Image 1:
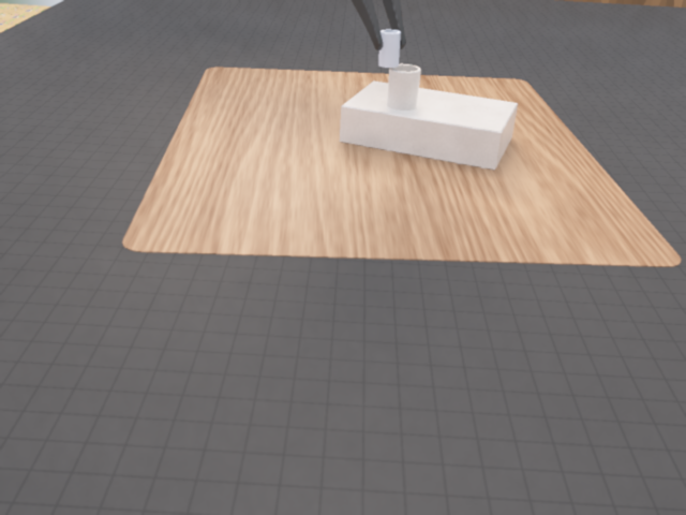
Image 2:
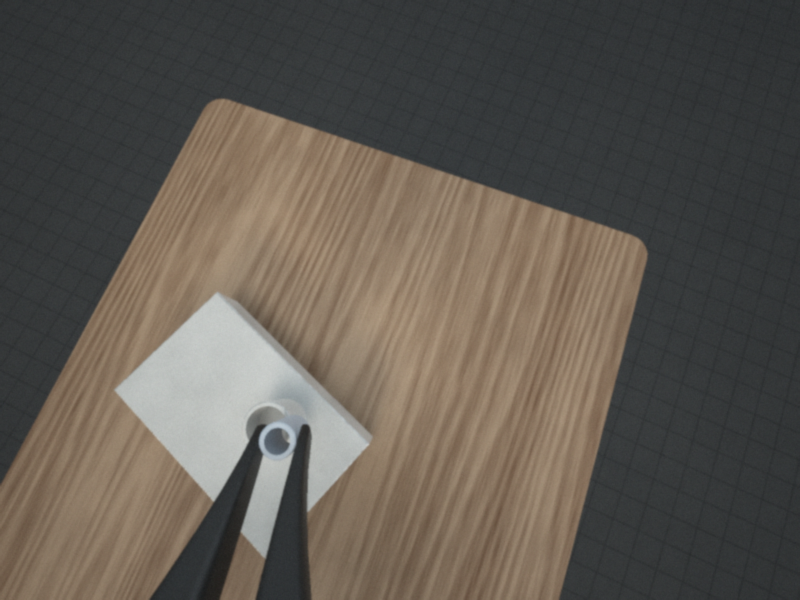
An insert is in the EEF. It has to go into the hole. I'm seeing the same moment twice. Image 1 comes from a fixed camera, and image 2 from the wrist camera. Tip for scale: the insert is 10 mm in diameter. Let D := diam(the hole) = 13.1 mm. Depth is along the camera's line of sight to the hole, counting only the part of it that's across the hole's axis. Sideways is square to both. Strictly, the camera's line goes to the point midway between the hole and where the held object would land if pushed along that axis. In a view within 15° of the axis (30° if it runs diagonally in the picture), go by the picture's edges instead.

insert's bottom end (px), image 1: x=388, y=65
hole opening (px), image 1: x=405, y=68
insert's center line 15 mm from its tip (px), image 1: x=390, y=34
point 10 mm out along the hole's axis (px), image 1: x=407, y=48
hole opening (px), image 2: x=266, y=427
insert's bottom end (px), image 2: x=293, y=431
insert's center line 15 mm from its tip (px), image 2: x=278, y=440
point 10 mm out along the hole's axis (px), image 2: x=254, y=431
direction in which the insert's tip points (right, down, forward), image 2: [0.00, 0.16, 0.99]
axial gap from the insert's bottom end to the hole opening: 1.6 mm
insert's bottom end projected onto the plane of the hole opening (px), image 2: x=294, y=430
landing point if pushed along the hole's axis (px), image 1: x=388, y=68
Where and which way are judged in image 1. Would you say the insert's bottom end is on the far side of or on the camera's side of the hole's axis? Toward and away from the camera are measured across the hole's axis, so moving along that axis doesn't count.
camera's side
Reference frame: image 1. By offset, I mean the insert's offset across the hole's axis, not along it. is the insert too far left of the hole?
yes
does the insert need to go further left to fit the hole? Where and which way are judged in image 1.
no
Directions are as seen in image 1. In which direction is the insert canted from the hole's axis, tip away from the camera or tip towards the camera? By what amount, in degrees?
towards, 2°
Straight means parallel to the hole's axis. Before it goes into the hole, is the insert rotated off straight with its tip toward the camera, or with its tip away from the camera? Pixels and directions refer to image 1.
It's rotated with its tip toward the camera.
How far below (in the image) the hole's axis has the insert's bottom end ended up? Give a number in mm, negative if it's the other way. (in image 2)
+4.1
